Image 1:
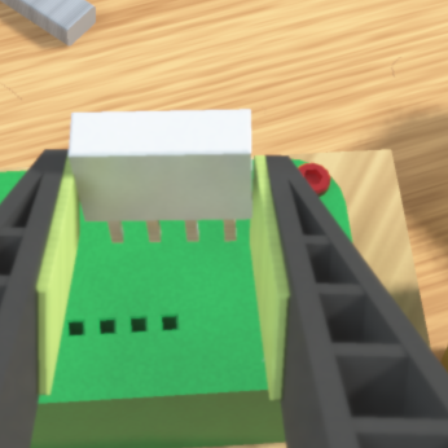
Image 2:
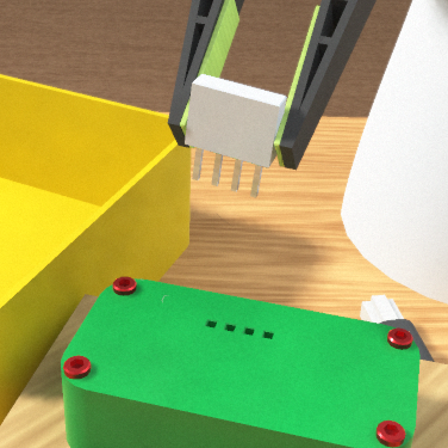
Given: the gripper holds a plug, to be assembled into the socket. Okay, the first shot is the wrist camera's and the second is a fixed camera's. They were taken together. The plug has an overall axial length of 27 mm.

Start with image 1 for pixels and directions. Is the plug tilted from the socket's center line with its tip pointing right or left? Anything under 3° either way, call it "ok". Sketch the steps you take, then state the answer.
Tip at (174, 236)
20 mm back along its center line: (163, 160)
If it were straight, that would be at (177, 154)
The difference has a component of 13.8 px left
At about 8.2 px/mm, that's 13.8 / 8.2 = 1.7 mm
Its upper end leans asin(1.7 / 20) = 5° that way, so its tip points right
=> Right

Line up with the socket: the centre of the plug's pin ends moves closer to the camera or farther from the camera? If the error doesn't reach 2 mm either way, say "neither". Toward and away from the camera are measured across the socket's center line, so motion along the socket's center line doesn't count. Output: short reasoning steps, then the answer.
Image 1: tip at (174, 236), socket at (122, 325)
Image 2: tip at (224, 187), socket at (239, 328)
Let g be the gap along the axis, d the offset away from image 1's camera, and s the offset to the right in image 1
s ≈ 7.5 mm
In image 1 it looks 11.6 mm out along the axis: 0.44 g + 0.9 d - 0.04 s = 11.6
In image 2 it looks 33.7 mm out along the axis: 0.76 g - 0.63 d + 0.17 s = 33.7
Solving: g = 38.2 mm, d = -5.4 mm
=> Farther

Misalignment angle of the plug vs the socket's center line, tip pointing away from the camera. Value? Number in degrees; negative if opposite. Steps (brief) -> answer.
If it were straight, the plug would be seen about 30° from end-on
It's seen about 28° from end-on
Its upper end leans 30 - 28 = 2° closer to the camera, so its tip points farther from the camera
=> 2

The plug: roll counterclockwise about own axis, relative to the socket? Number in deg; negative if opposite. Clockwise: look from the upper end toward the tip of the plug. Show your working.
Across its tip, its midline runs from (112, 237) to (236, 236)
Matched to the socket, that would run from (112, 242) to (235, 231)
So it's rolled about 5° clockwise
=> -5
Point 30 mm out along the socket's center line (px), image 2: (245, 233)
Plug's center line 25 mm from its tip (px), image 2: (238, 94)
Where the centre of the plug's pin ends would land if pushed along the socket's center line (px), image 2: (219, 309)
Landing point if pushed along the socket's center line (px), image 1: (169, 356)
